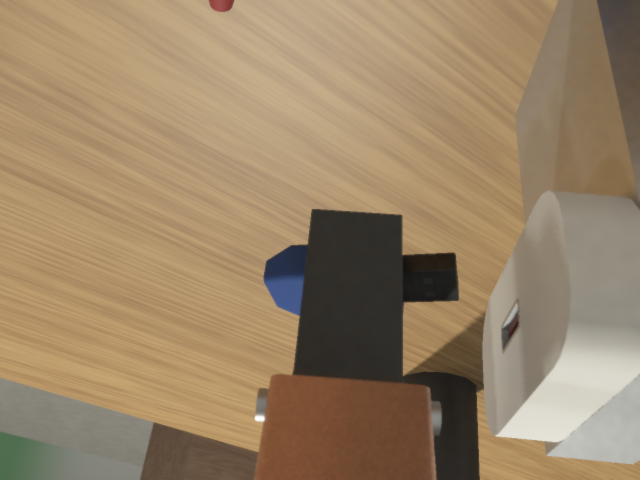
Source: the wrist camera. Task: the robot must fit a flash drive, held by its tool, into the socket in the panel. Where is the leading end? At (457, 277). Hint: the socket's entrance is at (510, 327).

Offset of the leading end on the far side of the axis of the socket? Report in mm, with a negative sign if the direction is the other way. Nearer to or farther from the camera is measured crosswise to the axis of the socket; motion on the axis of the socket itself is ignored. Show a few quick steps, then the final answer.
Leading end at (457, 277), socket at (510, 327)
Gap along the axis ≈ 11.6 mm
Pushed straight in, it lands at (514, 282)
Its miss has a component of 1.2 px nearer to the camera
Scale that way ≈ 1.27 px/mm
Offset = 1.2 / 1.27 = 0.9 mm
So: -0.9

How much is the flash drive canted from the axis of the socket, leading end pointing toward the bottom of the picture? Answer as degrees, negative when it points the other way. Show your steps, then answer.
Leading end at (457, 277)
30 mm back along its center line: (315, 282)
If it were straight, that would be at (312, 264)
The difference has a component of 17.0 px toward the bottom of the picture
At about 4.72 px/mm, that's 17.0 / 4.72 = 3.6 mm
Its tail end leans asin(3.6 / 30) = 7° that way, so its leading end points toward the top of the picture
So: -7

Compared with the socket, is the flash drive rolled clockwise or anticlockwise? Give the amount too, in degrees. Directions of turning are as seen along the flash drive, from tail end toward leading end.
Anticlockwise, 3°

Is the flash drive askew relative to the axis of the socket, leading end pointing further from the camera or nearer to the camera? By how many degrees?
Nearer, 12°

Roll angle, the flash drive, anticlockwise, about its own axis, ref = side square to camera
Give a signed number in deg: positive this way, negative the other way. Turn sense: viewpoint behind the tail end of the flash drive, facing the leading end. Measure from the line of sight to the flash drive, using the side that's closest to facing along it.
33

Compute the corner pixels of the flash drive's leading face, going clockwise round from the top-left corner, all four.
(455, 251), (458, 283), (459, 301), (456, 270)

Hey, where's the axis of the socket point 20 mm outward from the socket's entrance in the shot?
(412, 318)

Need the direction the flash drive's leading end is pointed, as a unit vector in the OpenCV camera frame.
[0.97, -0.05, -0.24]

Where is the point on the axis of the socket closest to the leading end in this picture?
(453, 321)

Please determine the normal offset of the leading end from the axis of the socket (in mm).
9.2 mm
